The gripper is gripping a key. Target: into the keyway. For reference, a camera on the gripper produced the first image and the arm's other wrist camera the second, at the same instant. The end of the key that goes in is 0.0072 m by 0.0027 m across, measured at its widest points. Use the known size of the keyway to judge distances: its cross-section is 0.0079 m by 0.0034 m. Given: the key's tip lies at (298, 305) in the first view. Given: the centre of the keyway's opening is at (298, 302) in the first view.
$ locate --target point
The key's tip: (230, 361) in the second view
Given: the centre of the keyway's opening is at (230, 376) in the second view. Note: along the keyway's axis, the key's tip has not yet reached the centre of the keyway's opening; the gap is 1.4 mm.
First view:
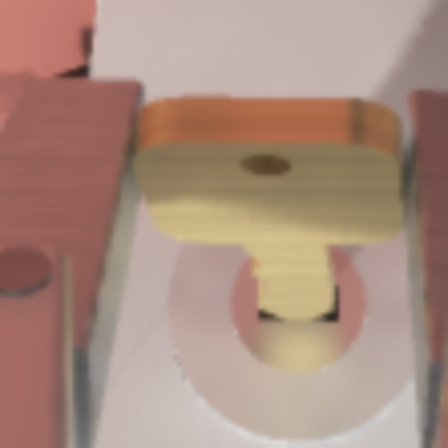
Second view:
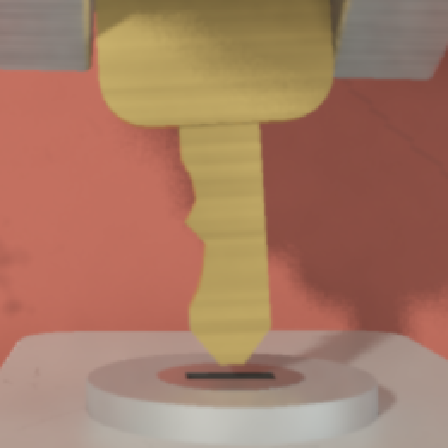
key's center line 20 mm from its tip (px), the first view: (283, 228)
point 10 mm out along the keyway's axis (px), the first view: (296, 268)
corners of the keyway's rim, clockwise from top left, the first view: (258, 284), (339, 285), (338, 321), (257, 319)
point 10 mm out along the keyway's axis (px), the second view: (228, 263)
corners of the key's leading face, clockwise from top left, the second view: (217, 359), (241, 358), (244, 363), (219, 364)
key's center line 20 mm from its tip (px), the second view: (218, 137)
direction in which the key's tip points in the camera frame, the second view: [0.05, 1.00, -0.07]
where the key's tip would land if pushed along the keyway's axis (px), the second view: (230, 377)
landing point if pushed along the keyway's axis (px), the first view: (298, 310)
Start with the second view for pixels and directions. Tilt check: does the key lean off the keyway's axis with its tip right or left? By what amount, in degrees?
2.6° right
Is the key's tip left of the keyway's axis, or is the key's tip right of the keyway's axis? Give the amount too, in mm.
0 mm
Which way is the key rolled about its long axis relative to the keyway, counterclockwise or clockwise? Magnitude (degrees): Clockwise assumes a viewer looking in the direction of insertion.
0.6° clockwise
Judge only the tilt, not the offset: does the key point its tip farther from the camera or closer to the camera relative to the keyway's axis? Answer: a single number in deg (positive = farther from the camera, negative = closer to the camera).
-0.9
